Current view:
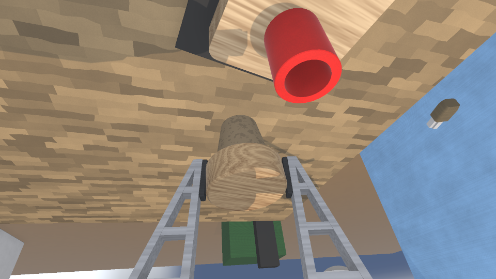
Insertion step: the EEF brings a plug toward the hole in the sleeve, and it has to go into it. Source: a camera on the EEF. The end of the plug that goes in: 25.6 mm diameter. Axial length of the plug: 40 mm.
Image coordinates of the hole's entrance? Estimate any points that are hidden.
[307, 79]
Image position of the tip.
[238, 128]
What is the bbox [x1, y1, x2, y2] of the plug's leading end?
[221, 114, 256, 140]
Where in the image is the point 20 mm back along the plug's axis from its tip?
[242, 157]
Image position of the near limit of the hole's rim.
[306, 60]
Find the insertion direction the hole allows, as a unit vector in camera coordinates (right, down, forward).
[-0.10, -0.80, 0.59]
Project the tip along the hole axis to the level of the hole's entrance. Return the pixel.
[236, 103]
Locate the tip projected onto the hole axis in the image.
[316, 104]
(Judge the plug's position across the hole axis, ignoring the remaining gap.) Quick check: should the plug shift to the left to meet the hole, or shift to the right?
It should shift to the right.
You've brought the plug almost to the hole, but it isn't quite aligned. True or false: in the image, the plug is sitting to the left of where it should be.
True
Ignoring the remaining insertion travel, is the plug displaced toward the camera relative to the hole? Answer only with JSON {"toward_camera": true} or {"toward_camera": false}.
{"toward_camera": false}
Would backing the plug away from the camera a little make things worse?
Yes
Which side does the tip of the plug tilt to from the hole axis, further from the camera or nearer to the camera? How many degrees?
Further, 5.3°
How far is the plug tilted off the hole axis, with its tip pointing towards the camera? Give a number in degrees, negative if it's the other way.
-5.3
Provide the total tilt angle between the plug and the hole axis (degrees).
5.9°
